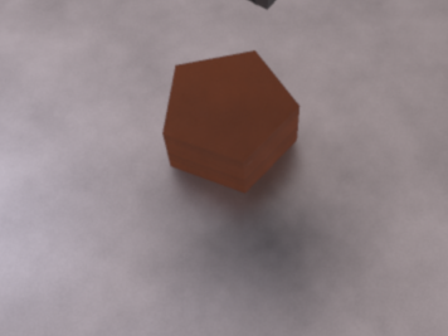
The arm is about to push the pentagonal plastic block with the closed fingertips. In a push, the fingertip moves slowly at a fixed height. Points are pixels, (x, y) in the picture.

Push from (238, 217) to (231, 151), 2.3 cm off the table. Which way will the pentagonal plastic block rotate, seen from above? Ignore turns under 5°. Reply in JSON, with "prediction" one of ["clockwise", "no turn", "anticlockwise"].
{"prediction": "no turn"}
